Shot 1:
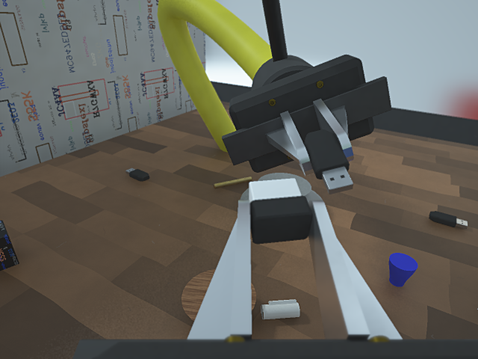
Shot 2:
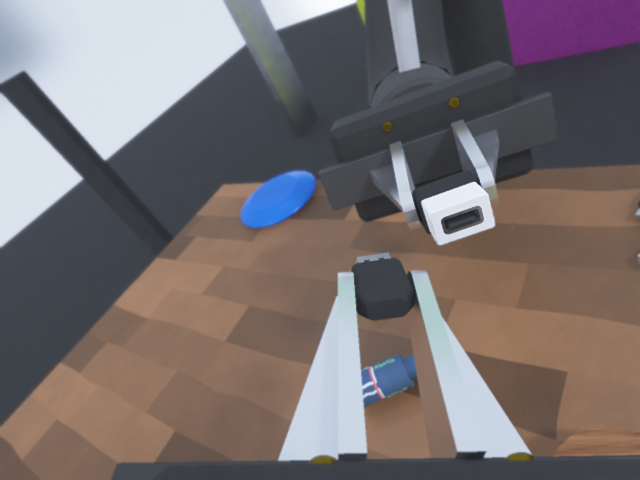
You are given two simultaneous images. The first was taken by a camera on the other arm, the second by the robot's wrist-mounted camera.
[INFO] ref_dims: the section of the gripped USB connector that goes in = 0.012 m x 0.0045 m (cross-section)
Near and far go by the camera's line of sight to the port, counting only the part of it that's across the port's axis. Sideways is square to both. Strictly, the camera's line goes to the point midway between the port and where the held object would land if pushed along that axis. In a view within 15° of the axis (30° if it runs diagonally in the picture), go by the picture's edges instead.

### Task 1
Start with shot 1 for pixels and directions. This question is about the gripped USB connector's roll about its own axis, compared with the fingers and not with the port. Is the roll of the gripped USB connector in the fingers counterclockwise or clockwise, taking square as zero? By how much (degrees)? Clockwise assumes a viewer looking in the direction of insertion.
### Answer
counterclockwise, 7 degrees

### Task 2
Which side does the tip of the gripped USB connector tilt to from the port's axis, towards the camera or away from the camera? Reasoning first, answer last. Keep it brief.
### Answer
Tip at (341, 189)
30 mm back along its center line: (322, 147)
If it were straight, that would be at (322, 153)
The difference has a component of 6.0 px towards the camera
At about 1.38 px/mm, that's 6.0 / 1.38 = 4.3 mm
Its back end leans asin(4.3 / 30) = 8° that way, so its tip points away from the camera
Answer: away

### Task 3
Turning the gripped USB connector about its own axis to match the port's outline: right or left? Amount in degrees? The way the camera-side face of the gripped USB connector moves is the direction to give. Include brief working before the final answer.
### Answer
Across its tip, its midline runs from (329, 192) to (353, 186)
Matched to the port, that would run from (329, 190) to (352, 188)
So it's rolled about 12° left
Answer: right, 12 degrees

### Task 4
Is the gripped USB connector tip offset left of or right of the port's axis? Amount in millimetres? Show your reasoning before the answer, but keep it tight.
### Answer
Tip at (341, 189), port at (271, 190)
Gap along the axis ≈ 0.5 mm
Pushed straight in, it lands at (341, 190)
Its miss has a component of 65.2 px right
Scale that way ≈ 2.12 px/mm
Offset = 65.2 / 2.12 = 30.8 mm
Answer: right, 30.8 mm

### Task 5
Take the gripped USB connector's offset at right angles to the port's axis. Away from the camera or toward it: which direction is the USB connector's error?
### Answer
Away from the camera.

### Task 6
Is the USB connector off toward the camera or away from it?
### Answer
away
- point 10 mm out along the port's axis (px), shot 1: (267, 177)
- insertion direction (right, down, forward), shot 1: [0.12, 0.65, -0.75]
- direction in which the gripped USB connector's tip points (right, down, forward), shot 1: [0.16, 0.75, -0.65]
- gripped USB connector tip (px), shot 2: (373, 260)
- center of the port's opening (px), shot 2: (462, 220)
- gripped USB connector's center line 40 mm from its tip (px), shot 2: (386, 308)
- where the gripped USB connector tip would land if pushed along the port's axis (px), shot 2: (373, 259)
